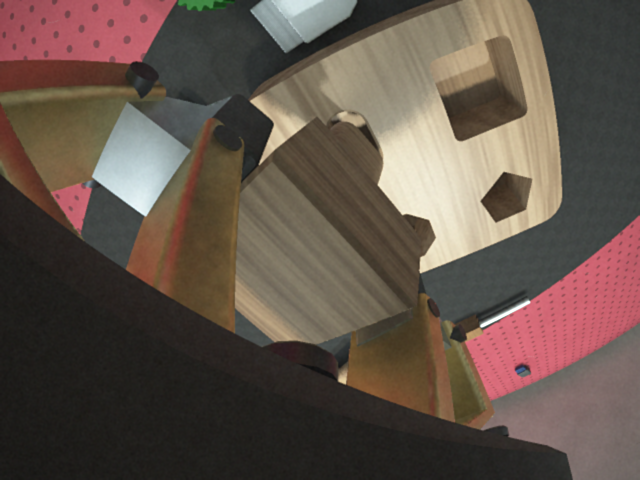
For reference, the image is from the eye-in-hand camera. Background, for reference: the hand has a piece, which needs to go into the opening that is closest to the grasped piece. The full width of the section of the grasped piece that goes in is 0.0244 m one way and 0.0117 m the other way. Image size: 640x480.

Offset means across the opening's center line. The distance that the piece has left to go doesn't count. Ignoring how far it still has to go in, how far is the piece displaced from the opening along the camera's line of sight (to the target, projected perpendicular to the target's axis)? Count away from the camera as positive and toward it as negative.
+0.7 mm

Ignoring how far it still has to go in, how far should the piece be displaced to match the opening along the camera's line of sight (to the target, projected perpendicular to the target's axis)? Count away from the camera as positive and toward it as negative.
-0.7 mm

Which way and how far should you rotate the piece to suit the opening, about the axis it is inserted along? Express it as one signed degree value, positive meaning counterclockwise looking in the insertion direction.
-16°

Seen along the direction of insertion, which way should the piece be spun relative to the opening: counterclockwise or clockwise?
It should be spun clockwise.

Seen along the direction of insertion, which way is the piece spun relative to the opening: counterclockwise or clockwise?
It's spun counterclockwise.

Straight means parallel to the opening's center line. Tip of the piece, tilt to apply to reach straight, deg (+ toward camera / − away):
8°

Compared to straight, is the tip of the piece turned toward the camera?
No

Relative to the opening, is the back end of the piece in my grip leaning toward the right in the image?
No

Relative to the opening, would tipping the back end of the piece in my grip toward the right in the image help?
Yes
